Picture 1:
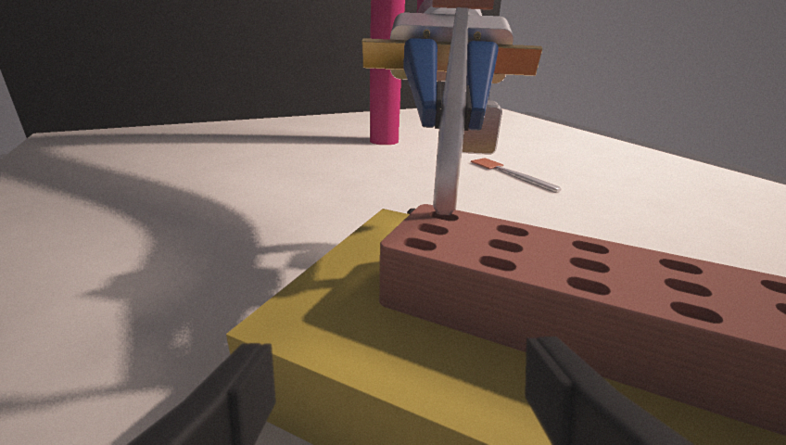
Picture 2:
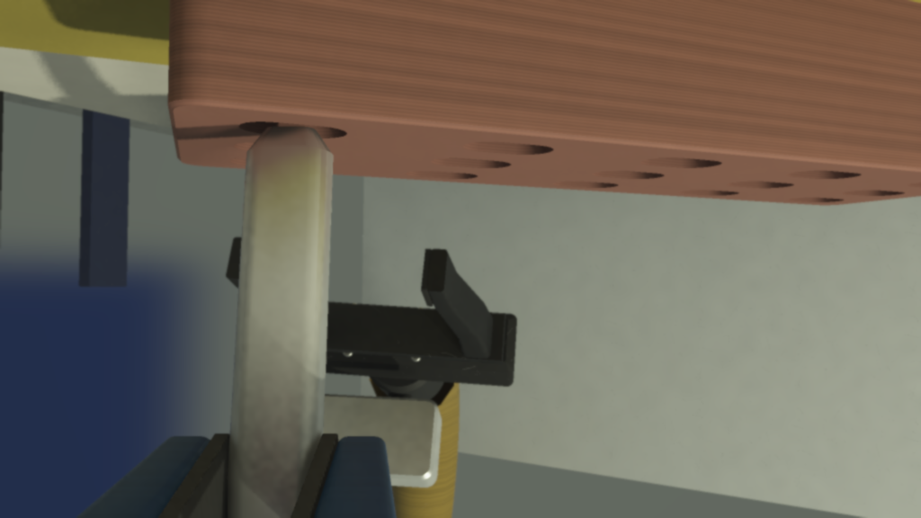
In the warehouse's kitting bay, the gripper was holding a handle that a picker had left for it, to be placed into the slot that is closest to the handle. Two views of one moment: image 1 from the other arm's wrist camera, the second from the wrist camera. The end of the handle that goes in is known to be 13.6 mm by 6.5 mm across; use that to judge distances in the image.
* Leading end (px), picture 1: [443, 213]
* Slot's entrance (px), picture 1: [443, 216]
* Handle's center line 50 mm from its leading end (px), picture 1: [451, 124]
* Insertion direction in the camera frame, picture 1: [-0.02, 0.90, 0.44]
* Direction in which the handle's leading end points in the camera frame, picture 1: [-0.05, 0.96, 0.29]
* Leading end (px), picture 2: [291, 130]
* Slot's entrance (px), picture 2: [294, 130]
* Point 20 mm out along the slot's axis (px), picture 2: [292, 252]
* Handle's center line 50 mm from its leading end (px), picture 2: [276, 452]
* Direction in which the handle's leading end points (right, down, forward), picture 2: [0.00, -0.98, 0.18]
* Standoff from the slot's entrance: 0.5 mm
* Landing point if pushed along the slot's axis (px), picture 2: [291, 127]
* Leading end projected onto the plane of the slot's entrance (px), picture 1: [443, 214]

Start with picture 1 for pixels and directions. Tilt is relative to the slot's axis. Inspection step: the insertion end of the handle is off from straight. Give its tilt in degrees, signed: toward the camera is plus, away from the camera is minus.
9.6°

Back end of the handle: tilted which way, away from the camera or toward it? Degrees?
Away from the camera, 9.6°

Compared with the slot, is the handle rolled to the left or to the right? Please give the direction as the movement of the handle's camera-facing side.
Right

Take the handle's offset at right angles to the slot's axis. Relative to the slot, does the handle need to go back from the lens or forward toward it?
Forward toward the lens, 1.9 mm.

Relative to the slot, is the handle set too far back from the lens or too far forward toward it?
Too far back from the lens, 1.9 mm.
